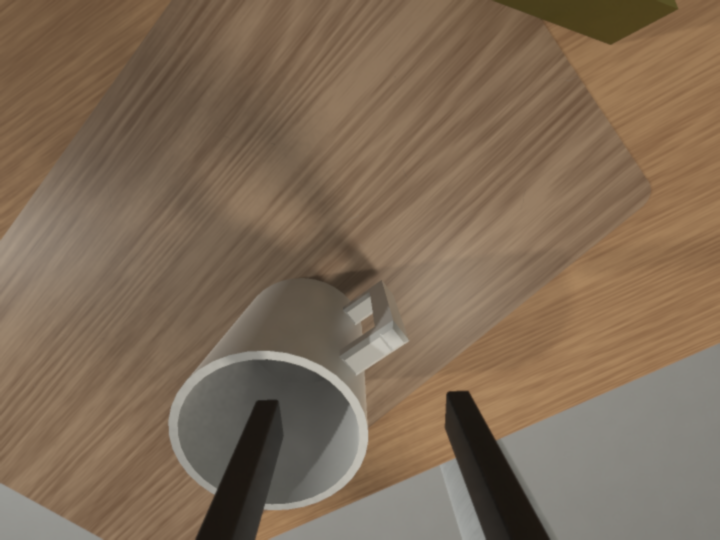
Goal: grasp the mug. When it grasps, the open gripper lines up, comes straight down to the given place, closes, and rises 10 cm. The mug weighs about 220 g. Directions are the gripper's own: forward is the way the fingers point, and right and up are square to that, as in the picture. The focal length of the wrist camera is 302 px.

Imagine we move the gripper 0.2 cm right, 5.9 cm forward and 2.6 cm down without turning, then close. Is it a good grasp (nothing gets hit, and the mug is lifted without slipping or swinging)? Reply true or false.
true
